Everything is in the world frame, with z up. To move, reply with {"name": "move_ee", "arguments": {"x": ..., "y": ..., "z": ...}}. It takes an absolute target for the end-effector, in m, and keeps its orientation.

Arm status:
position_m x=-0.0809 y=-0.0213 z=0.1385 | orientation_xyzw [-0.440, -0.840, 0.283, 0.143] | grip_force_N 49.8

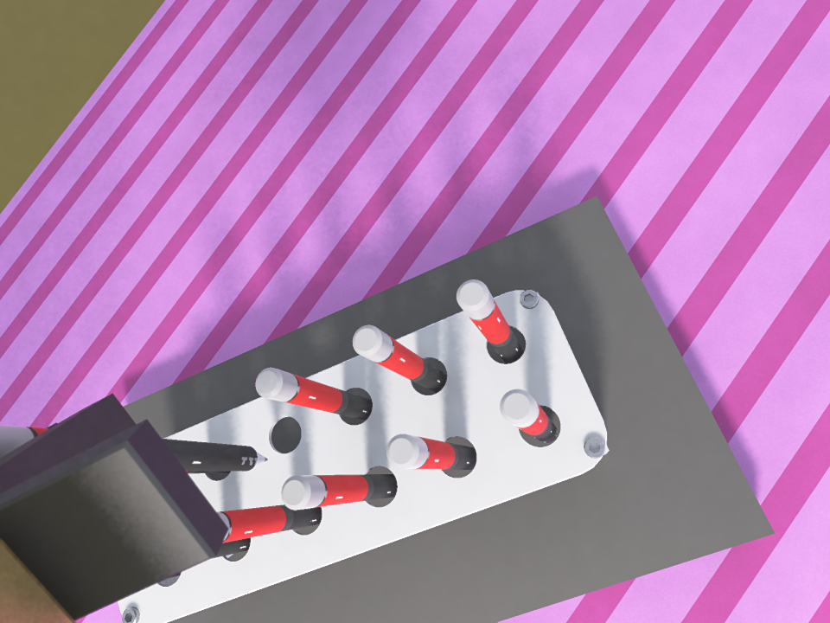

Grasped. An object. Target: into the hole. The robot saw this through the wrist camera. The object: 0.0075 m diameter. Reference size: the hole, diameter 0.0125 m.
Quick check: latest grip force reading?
49.8 N
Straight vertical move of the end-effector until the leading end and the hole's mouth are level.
{"name": "move_ee", "arguments": {"x": -0.0809, "y": -0.0213, "z": 0.1303}}
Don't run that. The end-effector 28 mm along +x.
{"name": "move_ee", "arguments": {"x": -0.0529, "y": -0.0213, "z": 0.1385}}
